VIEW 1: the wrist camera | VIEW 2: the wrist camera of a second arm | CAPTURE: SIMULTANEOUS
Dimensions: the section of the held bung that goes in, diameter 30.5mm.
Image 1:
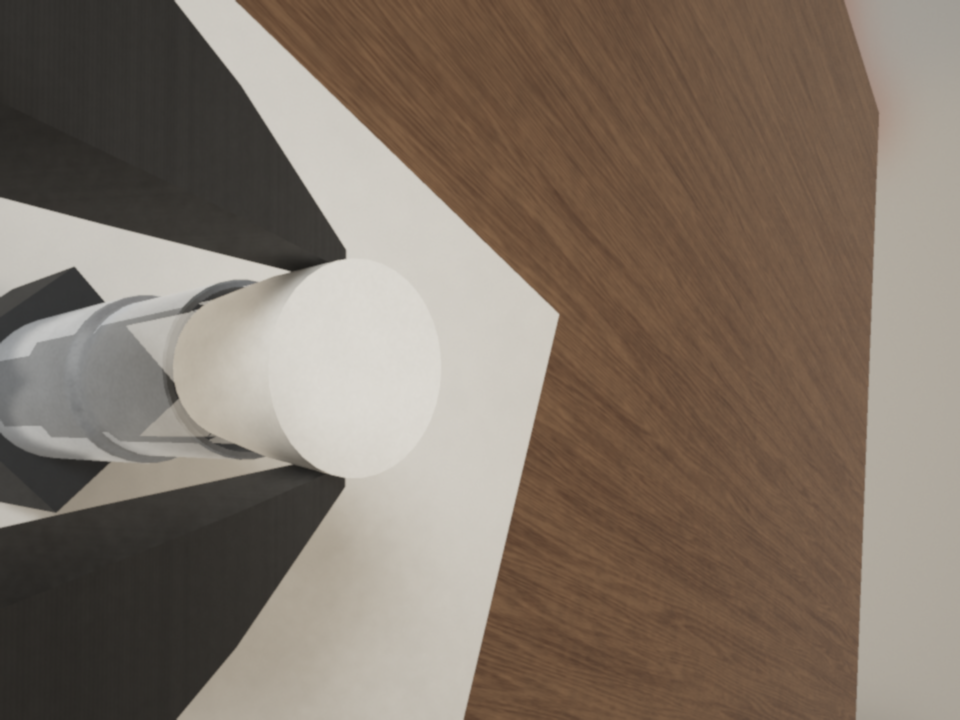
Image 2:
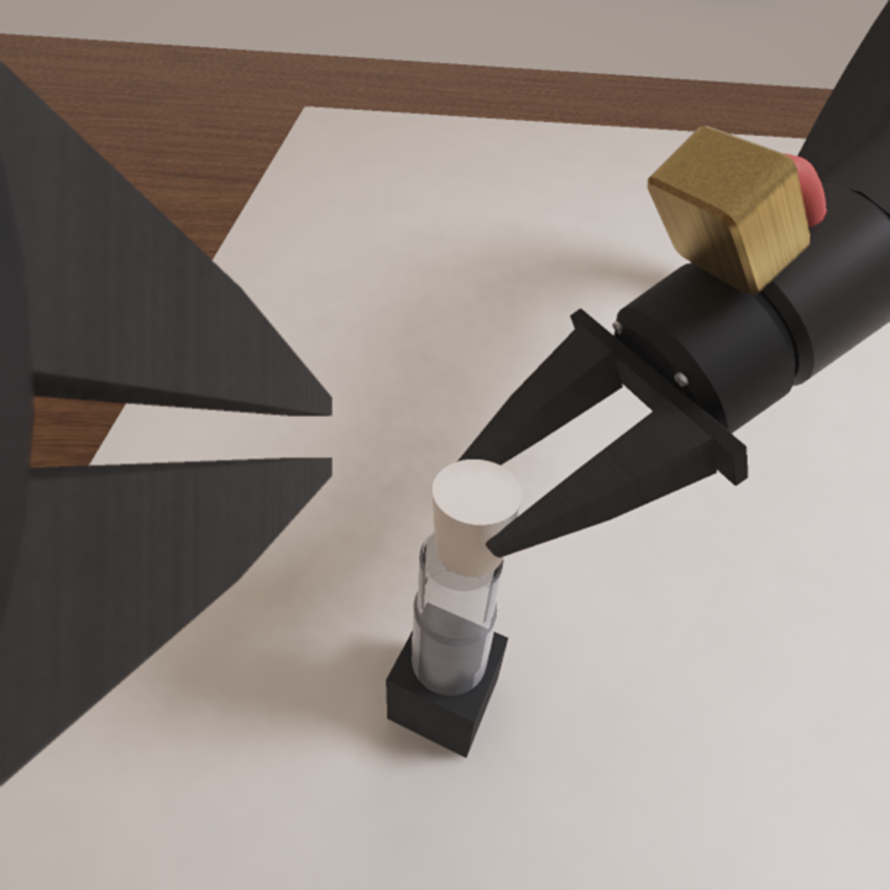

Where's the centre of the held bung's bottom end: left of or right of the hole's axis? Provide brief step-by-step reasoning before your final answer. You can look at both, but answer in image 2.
Leading end at [470, 549], hole at [461, 557]
Gap along the axis ≈ 3.4 mm
Pushed straight in, it lands at [469, 554]
Its miss has a component of 7.8 px right
Scale that way ≈ 2.53 px/mm
Offset = 7.8 / 2.53 = 3.1 mm
Answer: right

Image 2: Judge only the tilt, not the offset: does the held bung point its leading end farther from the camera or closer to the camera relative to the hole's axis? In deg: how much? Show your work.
Leading end at [470, 549]
30 mm back along its center line: [476, 496]
If it were straight, that would be at [477, 500]
The difference has a component of 4.4 px farther from the camera
At about 2.14 px/mm, that's 4.4 / 2.14 = 2.1 mm
Its rear end leans asin(2.1 / 30) = 4° that way, so its leading end points closer to the camera
Answer: closer, 4°

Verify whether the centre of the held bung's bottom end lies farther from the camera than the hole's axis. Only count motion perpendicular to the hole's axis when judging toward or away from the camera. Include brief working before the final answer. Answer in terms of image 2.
Image 2: leading end at [470, 549], hole at [461, 557]
Image 1: leading end at [245, 366], hole at [251, 368]
Let g be the gap along the axis, d the offset away from image 2's camera, and s the offset to the right in image 2
s ≈ 3.1 mm
In image 2 it looks 3.3 mm out along the axis: 0.57 g + 0.82 d - 0.01 s = 3.3
In image 1 it looks -1.1 mm out along the axis: 0.54 g - 0.52 d - 0.66 s = -1.1
Solving: g = 3.4 mm, d = 1.7 mm
Answer: yes

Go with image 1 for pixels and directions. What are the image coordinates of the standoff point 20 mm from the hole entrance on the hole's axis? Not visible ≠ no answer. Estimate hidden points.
[319, 362]

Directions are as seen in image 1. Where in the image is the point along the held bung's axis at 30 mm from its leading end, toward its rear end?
[351, 368]

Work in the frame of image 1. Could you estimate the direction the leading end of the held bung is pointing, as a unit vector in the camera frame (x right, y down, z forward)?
[-0.75, 0.00, 0.66]

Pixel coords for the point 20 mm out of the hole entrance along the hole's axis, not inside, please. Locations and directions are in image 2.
[465, 526]

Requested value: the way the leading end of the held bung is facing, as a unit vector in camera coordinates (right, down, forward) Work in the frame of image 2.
[-0.05, 0.76, 0.64]

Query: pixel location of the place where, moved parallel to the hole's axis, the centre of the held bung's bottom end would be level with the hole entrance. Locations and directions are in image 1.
[234, 367]
